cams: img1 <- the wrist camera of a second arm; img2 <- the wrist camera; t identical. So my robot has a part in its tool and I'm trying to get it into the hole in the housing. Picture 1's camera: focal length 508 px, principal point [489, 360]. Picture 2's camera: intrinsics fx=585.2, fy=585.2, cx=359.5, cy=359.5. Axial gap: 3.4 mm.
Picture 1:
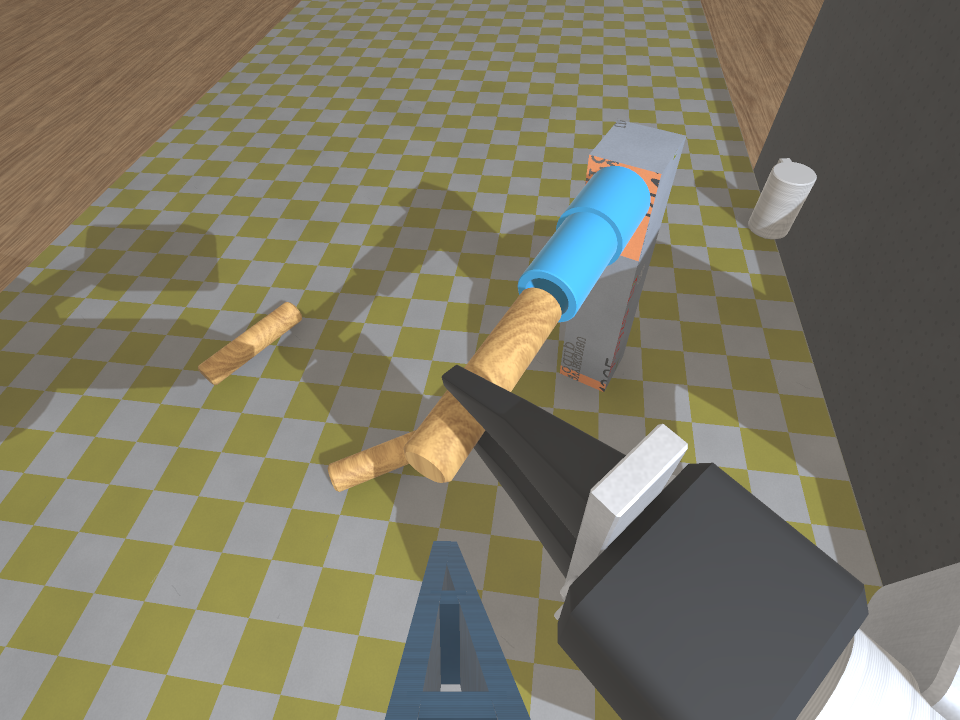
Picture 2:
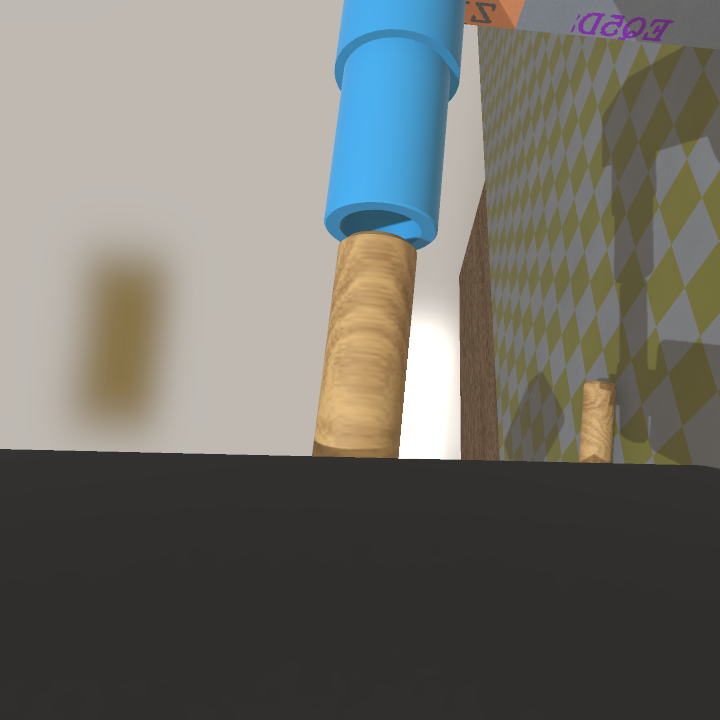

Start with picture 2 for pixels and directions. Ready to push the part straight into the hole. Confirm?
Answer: Yes. It's lined up and straight, so slide it straight in.
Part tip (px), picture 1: [542, 303]
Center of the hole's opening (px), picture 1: [546, 297]
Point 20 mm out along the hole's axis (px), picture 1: [518, 336]
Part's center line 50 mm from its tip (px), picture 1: [462, 414]
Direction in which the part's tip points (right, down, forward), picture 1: [0.51, -0.69, 0.52]
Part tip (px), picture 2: [378, 245]
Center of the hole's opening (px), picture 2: [380, 230]
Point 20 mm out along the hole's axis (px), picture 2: [370, 325]
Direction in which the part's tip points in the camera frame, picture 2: [0.11, -0.97, 0.24]
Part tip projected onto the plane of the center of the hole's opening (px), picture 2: [380, 230]
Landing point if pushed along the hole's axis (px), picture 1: [546, 297]
